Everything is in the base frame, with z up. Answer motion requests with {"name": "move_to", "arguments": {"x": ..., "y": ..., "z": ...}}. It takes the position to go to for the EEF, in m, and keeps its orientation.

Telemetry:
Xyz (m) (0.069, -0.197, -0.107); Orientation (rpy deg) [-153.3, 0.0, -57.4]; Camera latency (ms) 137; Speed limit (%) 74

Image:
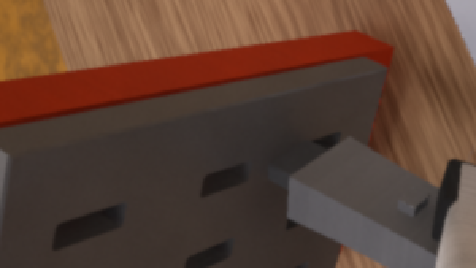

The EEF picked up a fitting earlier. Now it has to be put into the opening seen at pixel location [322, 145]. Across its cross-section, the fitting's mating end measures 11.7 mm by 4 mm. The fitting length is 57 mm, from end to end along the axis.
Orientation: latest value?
[-153.3, 0.0, -57.4]
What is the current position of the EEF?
(0.069, -0.197, -0.107)
